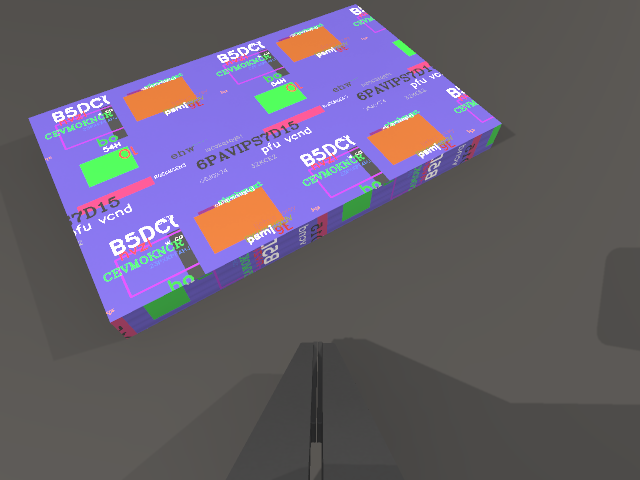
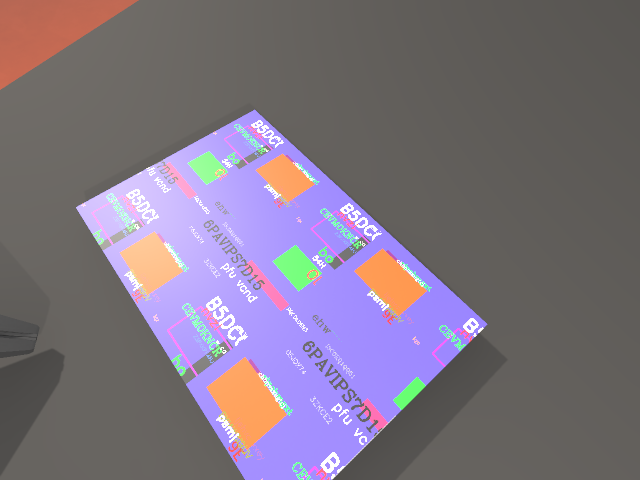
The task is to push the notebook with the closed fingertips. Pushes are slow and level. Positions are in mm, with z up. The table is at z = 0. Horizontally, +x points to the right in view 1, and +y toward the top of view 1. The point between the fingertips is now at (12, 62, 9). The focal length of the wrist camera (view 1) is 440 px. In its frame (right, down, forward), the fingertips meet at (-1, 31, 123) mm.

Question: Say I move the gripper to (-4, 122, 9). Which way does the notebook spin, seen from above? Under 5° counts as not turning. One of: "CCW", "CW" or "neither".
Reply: neither
